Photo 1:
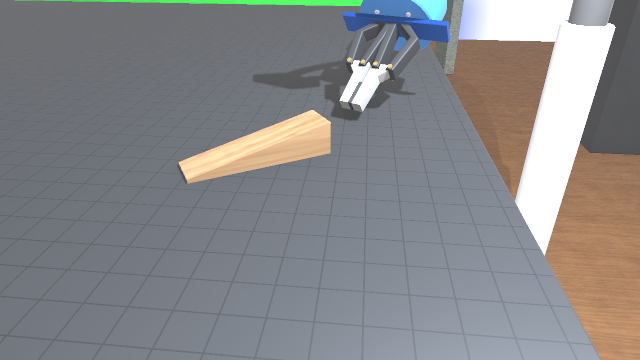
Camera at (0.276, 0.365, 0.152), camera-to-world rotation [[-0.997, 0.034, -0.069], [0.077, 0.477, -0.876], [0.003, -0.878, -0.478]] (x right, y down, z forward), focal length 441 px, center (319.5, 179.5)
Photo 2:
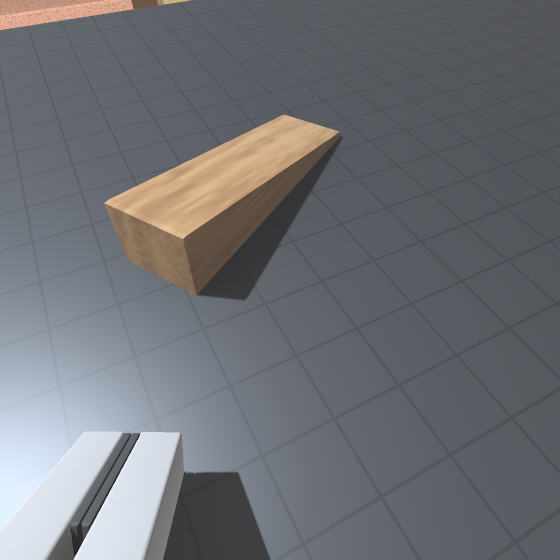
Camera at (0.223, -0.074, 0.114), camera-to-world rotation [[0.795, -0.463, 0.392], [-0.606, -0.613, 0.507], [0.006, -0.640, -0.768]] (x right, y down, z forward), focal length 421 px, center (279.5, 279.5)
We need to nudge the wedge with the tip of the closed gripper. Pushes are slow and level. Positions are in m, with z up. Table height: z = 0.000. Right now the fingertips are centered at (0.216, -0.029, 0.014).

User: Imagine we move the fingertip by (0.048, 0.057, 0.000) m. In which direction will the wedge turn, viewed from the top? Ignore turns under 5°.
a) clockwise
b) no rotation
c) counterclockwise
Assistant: b

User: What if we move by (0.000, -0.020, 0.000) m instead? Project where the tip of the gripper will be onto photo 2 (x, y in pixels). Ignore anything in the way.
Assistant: (177, 535)

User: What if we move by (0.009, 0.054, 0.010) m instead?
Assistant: (73, 264)
